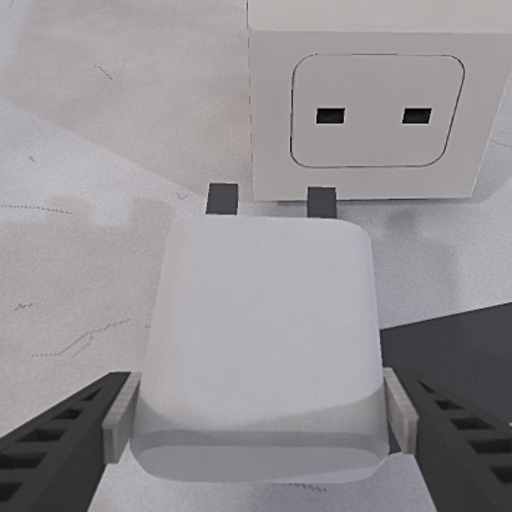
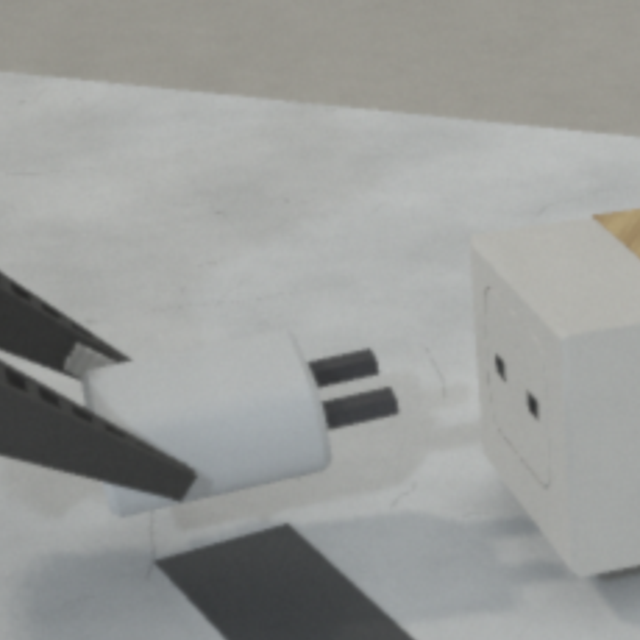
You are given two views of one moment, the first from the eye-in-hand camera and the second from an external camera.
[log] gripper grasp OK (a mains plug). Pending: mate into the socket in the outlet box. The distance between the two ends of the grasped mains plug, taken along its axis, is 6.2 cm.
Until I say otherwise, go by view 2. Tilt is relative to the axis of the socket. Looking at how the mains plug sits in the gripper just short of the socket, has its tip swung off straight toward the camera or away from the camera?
Its tip has swung 5.5° toward the camera.
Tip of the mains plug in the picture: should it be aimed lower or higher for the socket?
lower
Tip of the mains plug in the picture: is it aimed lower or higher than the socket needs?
higher
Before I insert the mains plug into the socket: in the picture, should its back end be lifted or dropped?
Lifted
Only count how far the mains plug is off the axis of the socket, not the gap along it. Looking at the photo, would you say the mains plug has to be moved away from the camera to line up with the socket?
No
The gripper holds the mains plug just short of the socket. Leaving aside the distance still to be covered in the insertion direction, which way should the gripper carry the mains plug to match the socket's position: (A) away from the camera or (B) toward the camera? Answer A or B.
B
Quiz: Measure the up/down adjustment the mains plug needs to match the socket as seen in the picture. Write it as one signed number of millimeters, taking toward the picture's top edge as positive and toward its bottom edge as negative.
-5.8 mm
